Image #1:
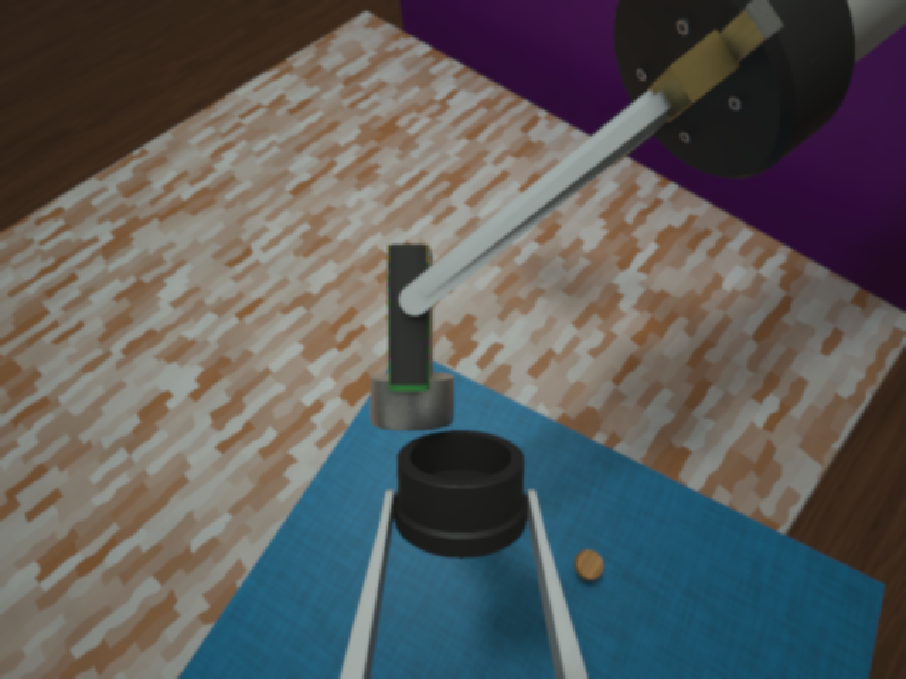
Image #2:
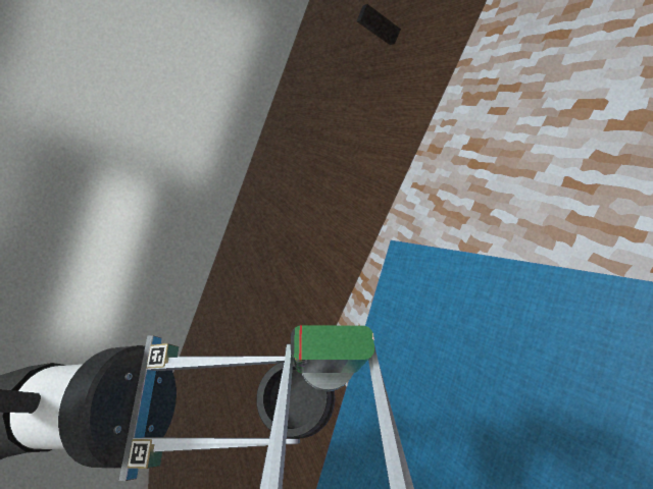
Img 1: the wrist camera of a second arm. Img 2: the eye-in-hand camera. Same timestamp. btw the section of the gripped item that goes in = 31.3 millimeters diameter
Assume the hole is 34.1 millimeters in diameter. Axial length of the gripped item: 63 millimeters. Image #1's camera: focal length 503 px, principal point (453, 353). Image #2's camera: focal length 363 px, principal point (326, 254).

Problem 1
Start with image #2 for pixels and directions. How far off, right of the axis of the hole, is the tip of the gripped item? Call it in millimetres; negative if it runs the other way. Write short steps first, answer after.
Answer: Tip at (326, 363), hole at (291, 396)
Gap along the axis ≈ 2.9 mm
Pushed straight in, it lands at (327, 364)
Its miss has a component of 35.6 px right
Scale that way ≈ 1.67 px/mm
Offset = 35.6 / 1.67 = 21.3 mm
=> 21.3
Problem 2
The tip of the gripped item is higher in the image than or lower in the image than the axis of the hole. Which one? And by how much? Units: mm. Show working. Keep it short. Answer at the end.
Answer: Tip at (326, 363), hole at (291, 396)
Gap along the axis ≈ 2.9 mm
Pushed straight in, it lands at (327, 364)
Its miss has a component of 31.9 px up in the image
Scale that way ≈ 1.79 px/mm
Offset = 31.9 / 1.79 = 17.8 mm
=> higher, 17.8 mm
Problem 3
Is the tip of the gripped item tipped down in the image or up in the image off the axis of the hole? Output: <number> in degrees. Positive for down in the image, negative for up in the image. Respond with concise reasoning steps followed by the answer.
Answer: Tip at (326, 363)
50 mm back along its center line: (331, 347)
If it were straight, that would be at (311, 348)
The difference has a component of 0.3 px up in the image
At about 2.19 px/mm, that's 0.3 / 2.19 = 0.1 mm
Its back end leans asin(0.1 / 50) = 0° that way
=> 0
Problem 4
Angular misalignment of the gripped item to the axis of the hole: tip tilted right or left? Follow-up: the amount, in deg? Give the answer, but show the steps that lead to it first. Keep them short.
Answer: Tip at (326, 363)
50 mm back along its center line: (331, 347)
If it were straight, that would be at (311, 348)
The difference has a component of 19.5 px right
At about 2.13 px/mm, that's 19.5 / 2.13 = 9.2 mm
Its back end leans asin(9.2 / 50) = 11° that way, so its tip points left
=> left, 11 degrees
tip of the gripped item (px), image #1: (412, 422)
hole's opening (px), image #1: (460, 454)
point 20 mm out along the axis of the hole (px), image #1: (460, 398)
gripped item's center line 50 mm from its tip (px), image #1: (411, 288)
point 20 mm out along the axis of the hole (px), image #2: (282, 394)
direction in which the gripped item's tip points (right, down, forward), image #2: [-0.04, 0.42, 0.91]
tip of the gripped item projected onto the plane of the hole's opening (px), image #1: (413, 429)
